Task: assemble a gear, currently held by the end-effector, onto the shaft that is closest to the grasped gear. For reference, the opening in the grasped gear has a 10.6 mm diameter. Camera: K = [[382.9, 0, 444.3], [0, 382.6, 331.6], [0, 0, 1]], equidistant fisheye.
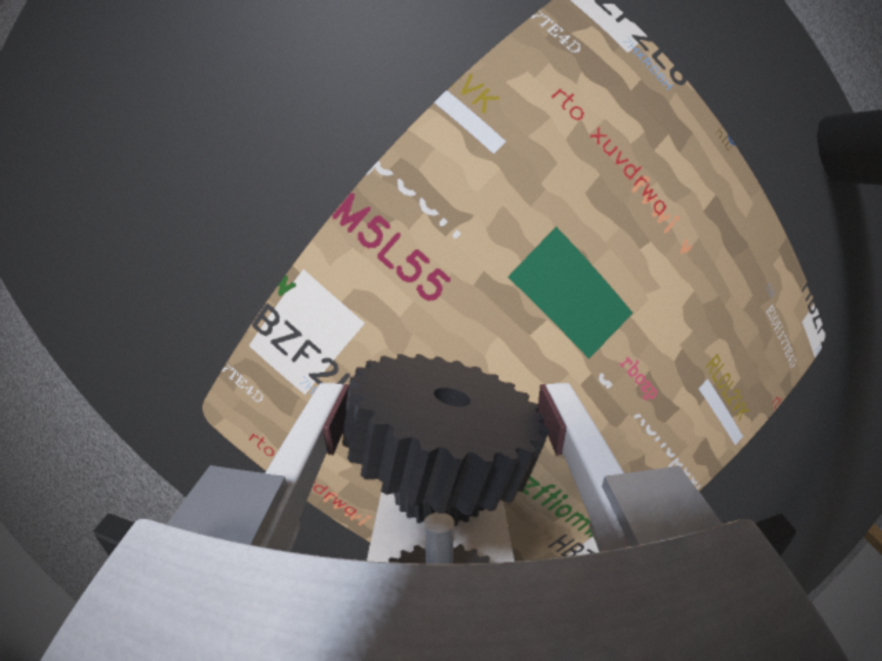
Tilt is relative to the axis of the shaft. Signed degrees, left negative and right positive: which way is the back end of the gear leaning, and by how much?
+13.8°
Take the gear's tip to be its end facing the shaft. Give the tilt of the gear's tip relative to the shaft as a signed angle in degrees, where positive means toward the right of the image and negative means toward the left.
-13.8°
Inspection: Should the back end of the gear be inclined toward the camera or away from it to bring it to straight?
The back end should be inclined 1.6° away from the camera.
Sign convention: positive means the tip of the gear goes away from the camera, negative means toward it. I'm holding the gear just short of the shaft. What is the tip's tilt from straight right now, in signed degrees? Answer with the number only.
1.6
